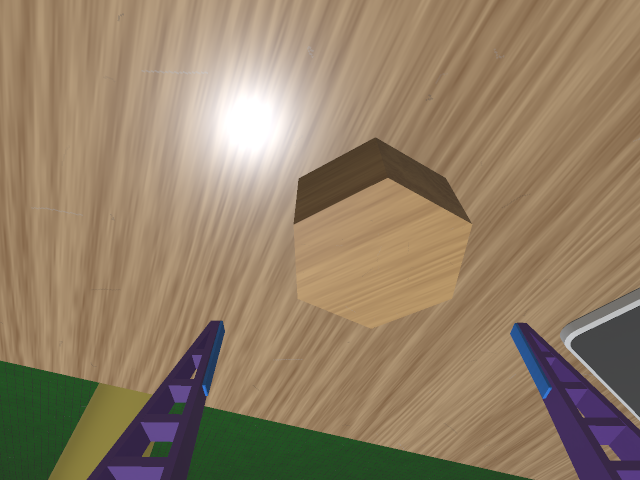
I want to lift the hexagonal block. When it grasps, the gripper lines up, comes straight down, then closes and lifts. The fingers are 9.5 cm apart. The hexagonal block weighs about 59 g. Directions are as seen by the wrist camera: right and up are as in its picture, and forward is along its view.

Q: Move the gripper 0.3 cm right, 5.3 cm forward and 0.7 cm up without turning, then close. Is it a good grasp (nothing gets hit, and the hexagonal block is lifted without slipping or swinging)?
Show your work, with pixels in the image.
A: Open fingertips: (258, 285) and (461, 286)
Their height above the table: 0.5 cm
Way in: clear.
The fingers overlap it by 2.7 cm from their tips.
They only catch its edge, so the first finger pushes it aside.
Answer: No
